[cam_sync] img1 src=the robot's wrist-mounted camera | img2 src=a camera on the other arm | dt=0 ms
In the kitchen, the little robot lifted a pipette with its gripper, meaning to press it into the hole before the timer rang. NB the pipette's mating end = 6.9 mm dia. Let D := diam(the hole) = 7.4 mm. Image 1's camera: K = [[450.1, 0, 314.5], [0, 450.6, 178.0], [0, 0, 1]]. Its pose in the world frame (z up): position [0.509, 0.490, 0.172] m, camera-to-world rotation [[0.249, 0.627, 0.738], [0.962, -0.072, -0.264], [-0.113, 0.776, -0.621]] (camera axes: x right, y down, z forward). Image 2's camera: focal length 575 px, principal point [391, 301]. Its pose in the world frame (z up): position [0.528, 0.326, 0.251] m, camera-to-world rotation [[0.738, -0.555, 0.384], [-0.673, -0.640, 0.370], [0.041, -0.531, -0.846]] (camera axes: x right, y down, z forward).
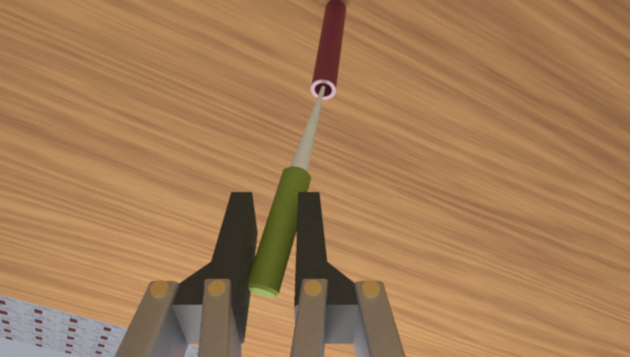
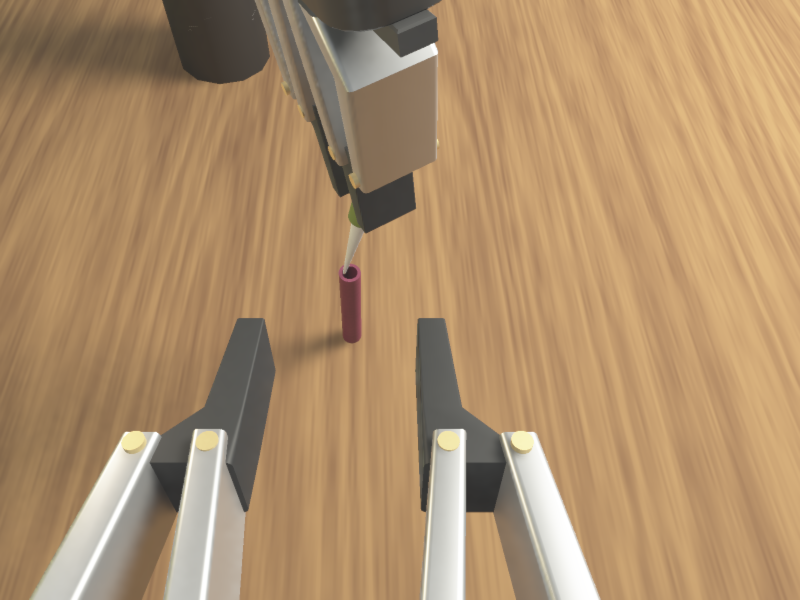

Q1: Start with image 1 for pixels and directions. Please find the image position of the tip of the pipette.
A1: [323, 87]
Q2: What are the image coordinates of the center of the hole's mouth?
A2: [323, 89]
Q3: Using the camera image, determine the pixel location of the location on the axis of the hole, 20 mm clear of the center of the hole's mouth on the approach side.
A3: [318, 124]
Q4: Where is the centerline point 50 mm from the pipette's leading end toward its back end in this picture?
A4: [291, 194]
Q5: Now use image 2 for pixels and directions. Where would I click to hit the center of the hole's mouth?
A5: [349, 272]
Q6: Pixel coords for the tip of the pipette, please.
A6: [344, 272]
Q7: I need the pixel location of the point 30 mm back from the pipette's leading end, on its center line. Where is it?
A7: [355, 235]
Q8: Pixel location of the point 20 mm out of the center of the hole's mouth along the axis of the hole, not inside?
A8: [348, 246]
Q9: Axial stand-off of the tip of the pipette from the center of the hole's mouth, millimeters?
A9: 1.5 mm
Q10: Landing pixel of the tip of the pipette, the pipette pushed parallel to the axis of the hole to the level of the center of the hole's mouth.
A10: [344, 274]
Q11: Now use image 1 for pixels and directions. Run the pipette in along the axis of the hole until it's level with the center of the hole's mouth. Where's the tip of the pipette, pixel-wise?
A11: [323, 84]
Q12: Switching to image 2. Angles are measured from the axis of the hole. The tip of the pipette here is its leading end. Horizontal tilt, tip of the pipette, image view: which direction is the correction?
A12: Right
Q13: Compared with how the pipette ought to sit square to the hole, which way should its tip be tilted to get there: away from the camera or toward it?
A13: Toward it
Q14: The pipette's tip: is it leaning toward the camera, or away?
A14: away
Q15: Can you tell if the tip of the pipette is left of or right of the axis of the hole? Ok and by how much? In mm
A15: left, 2.5 mm
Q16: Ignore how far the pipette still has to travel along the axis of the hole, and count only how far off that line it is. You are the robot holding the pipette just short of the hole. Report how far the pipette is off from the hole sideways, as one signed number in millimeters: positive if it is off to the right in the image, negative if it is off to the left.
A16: -2.5 mm
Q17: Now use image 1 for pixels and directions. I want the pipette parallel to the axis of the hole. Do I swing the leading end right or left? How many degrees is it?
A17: left, 6°
